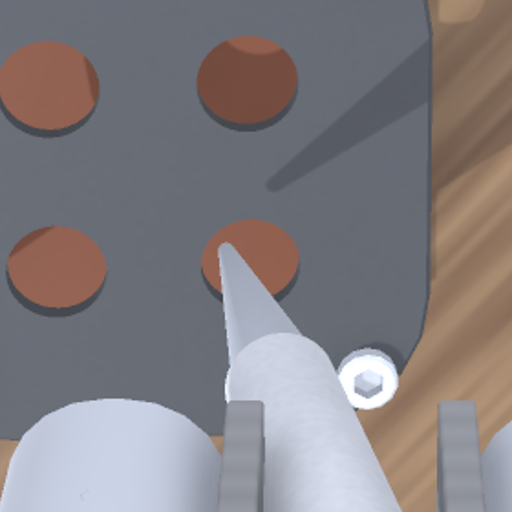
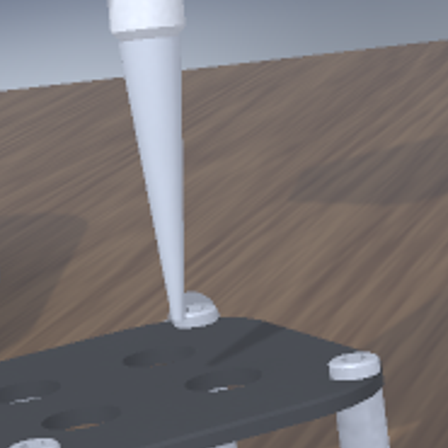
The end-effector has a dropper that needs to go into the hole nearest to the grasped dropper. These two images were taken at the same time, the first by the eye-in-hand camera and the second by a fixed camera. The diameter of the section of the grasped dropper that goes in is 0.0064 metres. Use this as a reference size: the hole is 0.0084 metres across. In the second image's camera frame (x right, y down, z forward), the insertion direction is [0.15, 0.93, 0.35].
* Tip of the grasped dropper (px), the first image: (226, 250)
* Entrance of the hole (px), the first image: (250, 265)
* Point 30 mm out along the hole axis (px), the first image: (265, 441)
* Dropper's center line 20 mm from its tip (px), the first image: (260, 336)
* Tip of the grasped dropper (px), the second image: (178, 320)
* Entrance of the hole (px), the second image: (223, 379)
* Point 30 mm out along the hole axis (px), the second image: (179, 90)
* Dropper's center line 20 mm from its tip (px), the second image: (158, 126)
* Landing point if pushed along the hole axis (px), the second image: (187, 378)
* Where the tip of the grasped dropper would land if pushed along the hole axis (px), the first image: (224, 219)

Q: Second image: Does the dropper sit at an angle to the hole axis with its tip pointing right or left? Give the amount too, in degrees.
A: 3° left

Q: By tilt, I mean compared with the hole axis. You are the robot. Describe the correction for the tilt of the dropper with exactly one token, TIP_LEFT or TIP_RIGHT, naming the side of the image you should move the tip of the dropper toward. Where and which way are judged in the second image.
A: TIP_RIGHT

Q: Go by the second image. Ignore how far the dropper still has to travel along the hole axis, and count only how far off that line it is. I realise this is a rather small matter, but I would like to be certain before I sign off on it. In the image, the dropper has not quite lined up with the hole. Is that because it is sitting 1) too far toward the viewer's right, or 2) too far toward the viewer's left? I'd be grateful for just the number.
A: 2

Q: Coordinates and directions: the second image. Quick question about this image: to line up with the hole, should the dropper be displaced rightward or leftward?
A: It should be displaced rightward.

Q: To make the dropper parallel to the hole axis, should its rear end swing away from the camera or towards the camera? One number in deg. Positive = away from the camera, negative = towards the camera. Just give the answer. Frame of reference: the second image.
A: -8

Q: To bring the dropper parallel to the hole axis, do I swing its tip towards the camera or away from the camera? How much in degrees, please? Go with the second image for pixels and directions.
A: 8° away

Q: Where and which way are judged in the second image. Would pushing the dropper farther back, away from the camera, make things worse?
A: Yes

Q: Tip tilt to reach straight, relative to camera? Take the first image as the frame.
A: 6° toward the camera.

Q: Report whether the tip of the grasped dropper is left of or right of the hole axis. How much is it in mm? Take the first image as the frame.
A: 2 mm left

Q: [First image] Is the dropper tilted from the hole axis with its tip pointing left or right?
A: Left

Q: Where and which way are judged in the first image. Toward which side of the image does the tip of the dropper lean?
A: Left
